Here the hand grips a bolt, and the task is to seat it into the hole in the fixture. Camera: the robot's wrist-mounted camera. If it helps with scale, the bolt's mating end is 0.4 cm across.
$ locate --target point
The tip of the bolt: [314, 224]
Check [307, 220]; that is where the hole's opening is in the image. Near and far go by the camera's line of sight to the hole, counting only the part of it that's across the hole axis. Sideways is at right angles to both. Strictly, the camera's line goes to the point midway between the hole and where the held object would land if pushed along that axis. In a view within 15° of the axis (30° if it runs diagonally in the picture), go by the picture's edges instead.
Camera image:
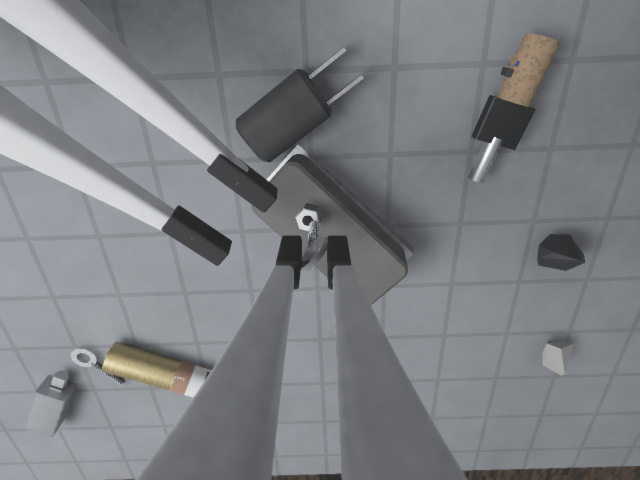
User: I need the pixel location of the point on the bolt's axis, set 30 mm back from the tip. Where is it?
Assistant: [312, 253]
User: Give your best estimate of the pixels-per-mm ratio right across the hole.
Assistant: 2.3
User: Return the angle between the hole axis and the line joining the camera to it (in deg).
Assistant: 21°
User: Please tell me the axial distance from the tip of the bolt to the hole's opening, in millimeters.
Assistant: 2.0 mm
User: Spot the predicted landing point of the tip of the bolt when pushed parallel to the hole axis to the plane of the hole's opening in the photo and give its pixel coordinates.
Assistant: [314, 223]
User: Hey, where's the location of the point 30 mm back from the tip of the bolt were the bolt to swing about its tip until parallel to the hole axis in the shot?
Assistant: [303, 253]
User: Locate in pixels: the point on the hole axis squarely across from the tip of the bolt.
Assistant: [307, 222]
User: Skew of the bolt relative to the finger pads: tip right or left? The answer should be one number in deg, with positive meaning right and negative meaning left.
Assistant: 0
